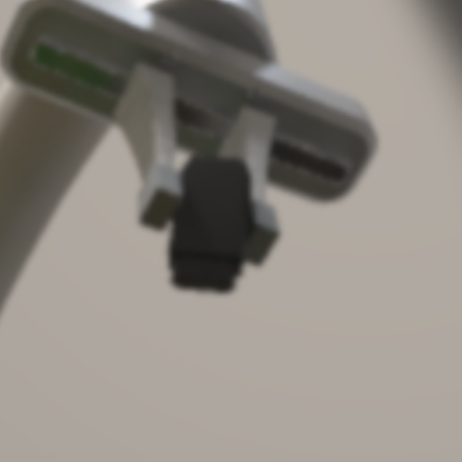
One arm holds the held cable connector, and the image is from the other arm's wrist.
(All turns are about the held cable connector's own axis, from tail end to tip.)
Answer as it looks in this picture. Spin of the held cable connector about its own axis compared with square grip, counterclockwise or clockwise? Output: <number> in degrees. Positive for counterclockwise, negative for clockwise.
26
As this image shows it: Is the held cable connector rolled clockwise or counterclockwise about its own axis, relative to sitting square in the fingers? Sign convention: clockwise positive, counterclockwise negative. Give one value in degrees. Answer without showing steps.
-26
